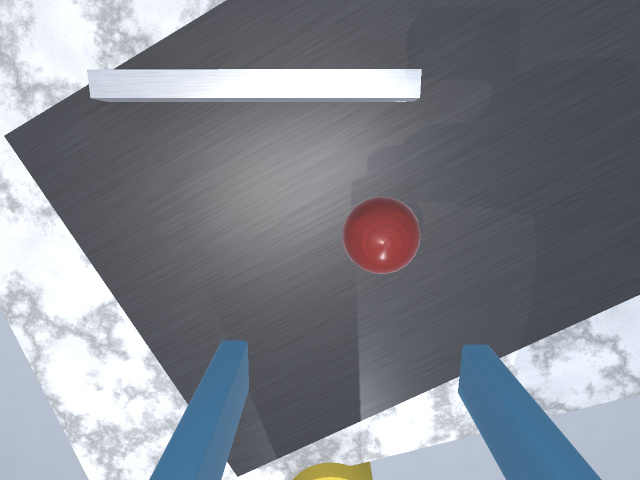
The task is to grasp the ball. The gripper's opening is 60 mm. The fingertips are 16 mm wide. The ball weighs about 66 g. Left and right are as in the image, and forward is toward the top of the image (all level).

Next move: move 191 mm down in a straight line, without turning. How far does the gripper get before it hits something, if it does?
About 167 mm
